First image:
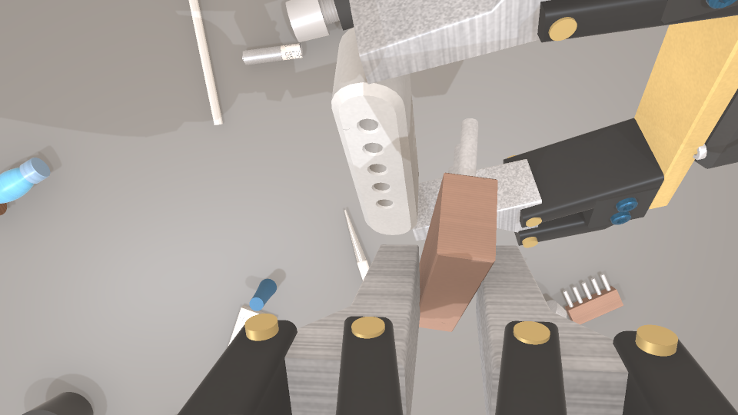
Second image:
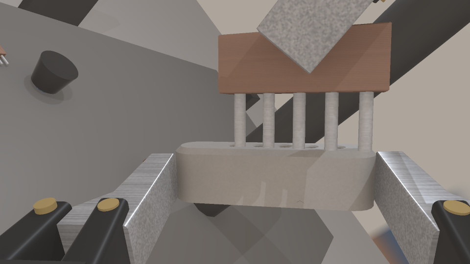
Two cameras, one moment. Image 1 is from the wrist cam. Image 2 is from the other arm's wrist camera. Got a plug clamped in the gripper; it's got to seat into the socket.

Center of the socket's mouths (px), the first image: (377,169)
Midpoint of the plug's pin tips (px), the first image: (456,169)
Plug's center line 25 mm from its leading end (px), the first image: (447,278)
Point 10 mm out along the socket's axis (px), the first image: (374,207)
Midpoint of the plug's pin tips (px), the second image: (298,148)
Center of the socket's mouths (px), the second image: (284,145)
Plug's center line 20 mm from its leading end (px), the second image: (299,70)
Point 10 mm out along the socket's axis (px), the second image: (284,114)
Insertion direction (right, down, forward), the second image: [0.02, 0.99, 0.15]
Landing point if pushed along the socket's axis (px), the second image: (298,159)
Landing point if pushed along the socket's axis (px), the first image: (455,158)
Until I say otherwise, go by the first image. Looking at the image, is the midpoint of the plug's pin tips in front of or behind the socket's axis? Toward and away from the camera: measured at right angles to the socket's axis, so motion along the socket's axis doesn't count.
In front
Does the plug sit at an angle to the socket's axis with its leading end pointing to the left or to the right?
Right
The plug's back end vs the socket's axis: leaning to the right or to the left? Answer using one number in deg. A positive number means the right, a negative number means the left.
-4
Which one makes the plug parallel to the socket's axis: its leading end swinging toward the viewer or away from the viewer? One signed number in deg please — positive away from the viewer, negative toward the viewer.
0
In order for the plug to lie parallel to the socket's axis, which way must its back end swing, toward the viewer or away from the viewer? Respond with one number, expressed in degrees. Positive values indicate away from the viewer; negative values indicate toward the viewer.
0
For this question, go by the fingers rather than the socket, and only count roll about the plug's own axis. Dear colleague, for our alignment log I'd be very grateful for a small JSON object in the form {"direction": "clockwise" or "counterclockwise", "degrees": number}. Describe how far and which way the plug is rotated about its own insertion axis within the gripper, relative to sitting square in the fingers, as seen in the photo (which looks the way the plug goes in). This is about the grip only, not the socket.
{"direction": "clockwise", "degrees": 9}
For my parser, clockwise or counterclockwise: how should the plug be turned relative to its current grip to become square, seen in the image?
counterclockwise
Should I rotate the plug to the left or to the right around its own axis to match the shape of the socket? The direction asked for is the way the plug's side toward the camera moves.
Left
